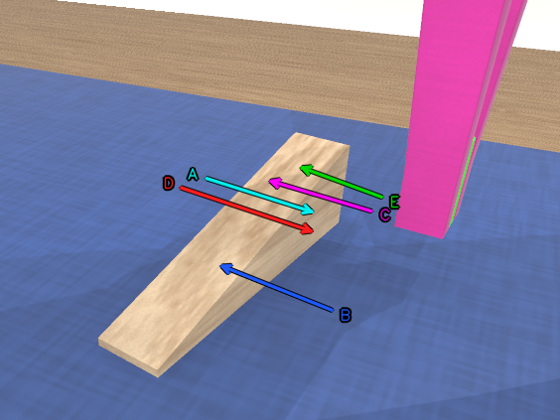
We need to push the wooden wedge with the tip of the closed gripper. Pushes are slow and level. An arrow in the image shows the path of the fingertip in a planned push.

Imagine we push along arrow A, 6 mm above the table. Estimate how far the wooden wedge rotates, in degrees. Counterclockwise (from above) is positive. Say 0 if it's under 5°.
-20
